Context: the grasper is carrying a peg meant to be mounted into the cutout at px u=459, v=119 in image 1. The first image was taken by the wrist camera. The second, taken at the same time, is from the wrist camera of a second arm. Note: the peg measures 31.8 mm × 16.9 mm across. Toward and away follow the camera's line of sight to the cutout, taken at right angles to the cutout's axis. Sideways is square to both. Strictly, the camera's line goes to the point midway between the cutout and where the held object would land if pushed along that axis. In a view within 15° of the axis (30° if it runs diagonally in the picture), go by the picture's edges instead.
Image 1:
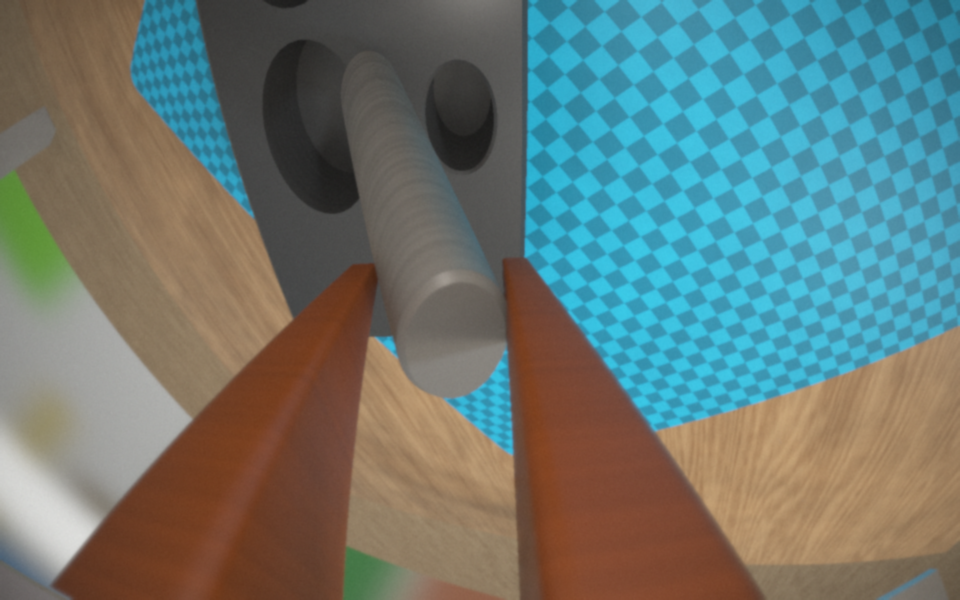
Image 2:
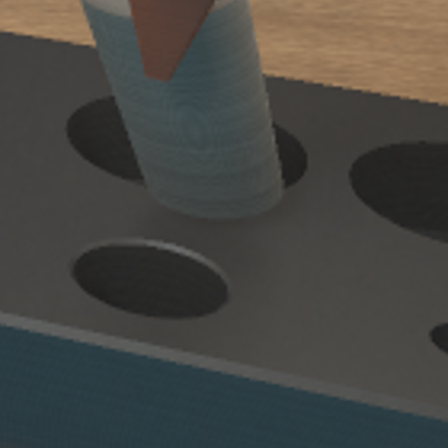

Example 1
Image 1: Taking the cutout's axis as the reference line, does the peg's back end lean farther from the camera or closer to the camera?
farther
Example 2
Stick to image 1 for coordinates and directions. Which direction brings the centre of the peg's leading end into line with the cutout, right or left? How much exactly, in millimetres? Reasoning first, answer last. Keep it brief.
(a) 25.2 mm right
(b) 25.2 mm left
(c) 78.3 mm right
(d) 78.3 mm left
Tip at (372, 102), cutout at (459, 119)
Gap along the axis ≈ 8.6 mm
Pushed straight in, it lands at (378, 93)
Its miss has a component of 85.4 px left
Scale that way ≈ 3.39 px/mm
Offset = 85.4 / 3.39 = 25.2 mm
So: a
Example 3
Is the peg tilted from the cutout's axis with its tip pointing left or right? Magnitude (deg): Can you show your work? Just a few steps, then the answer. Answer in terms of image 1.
Tip at (372, 102)
50 mm back along its center line: (408, 210)
If it were straight, that would be at (319, 185)
The difference has a component of 91.5 px right
At about 5.33 px/mm, that's 91.5 / 5.33 = 17.2 mm
Its back end leans asin(17.2 / 50) = 20° that way, so its tip points left
So: left, 20 deg
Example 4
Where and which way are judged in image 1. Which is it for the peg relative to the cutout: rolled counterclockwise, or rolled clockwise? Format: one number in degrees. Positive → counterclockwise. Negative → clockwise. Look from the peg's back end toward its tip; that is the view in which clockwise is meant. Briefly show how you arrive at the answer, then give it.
Across its tip, its midline runs from (346, 108) to (398, 97)
Matched to the cutout, that would run from (346, 108) to (398, 97)
So it's rolled about 0°
So: 0
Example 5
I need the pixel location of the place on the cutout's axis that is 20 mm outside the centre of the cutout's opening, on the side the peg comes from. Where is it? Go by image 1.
(457, 145)
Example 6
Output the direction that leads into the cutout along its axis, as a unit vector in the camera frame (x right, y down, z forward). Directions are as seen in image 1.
[-0.01, -0.67, 0.74]
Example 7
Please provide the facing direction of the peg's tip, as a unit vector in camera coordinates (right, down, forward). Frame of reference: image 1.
[-0.32, -0.74, 0.59]
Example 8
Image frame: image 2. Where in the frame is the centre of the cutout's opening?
(150, 277)
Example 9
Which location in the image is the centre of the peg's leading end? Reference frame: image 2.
(214, 188)
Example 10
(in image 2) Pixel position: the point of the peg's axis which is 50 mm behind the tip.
(183, 73)
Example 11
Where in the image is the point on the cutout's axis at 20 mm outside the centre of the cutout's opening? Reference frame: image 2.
(155, 218)
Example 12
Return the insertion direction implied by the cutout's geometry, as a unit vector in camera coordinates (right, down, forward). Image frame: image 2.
[0.04, 0.72, 0.70]
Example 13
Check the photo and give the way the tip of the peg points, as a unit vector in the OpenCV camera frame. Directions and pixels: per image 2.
[0.28, 0.50, 0.82]
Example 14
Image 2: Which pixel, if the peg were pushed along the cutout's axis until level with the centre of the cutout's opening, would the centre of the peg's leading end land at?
(211, 213)
